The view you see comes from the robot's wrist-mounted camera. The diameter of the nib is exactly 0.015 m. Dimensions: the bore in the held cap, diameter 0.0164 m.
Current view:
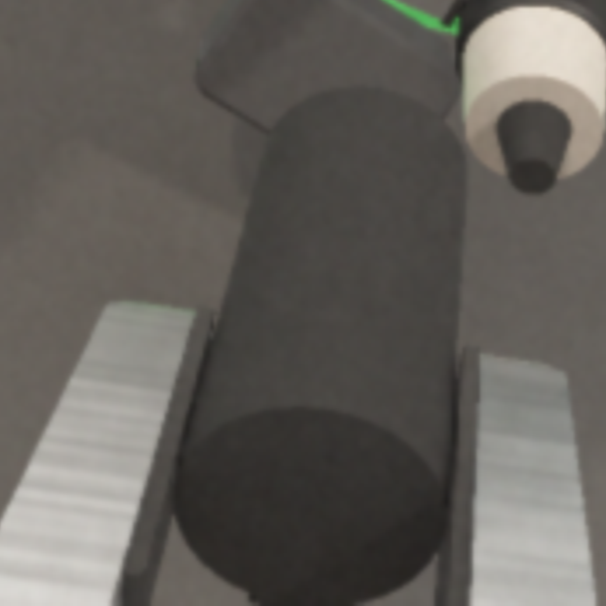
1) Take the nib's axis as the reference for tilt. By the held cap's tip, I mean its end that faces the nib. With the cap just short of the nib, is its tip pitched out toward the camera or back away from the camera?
Back away from the camera

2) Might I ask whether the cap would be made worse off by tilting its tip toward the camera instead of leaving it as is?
No

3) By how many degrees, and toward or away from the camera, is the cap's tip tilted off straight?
5 degrees, away from the camera.

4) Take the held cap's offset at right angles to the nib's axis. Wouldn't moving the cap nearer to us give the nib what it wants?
No

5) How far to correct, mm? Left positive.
-15.2 mm
